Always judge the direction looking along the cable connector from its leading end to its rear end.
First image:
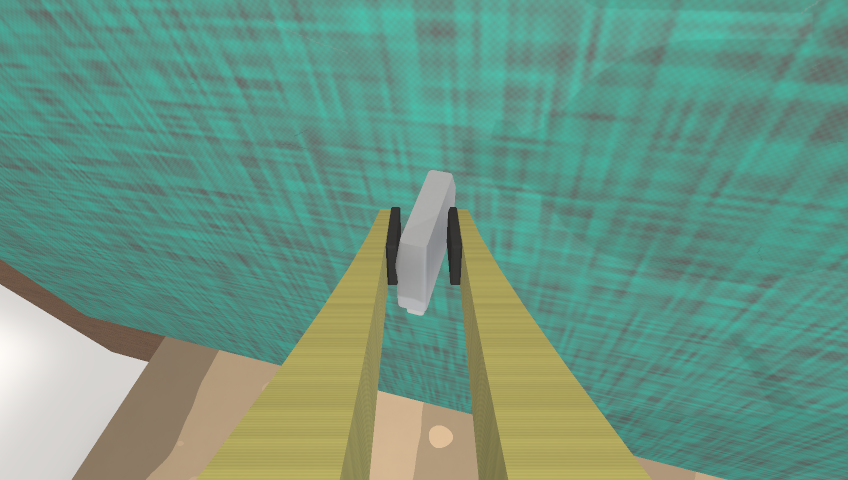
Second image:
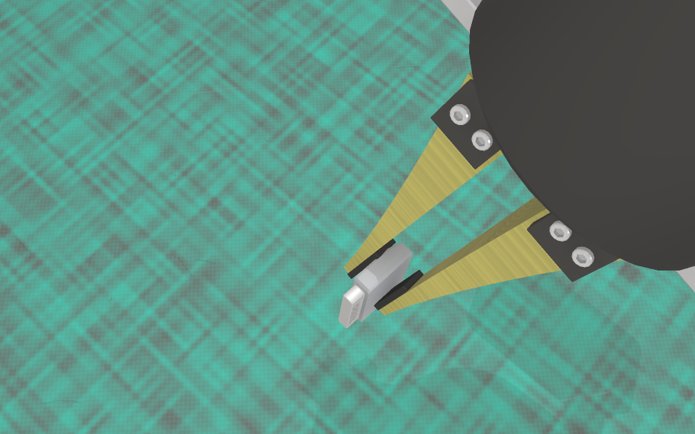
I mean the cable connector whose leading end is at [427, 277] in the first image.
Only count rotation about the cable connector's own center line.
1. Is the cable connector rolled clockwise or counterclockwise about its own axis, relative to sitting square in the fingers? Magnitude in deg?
Counterclockwise, 16 deg
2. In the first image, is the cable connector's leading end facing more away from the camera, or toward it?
Away
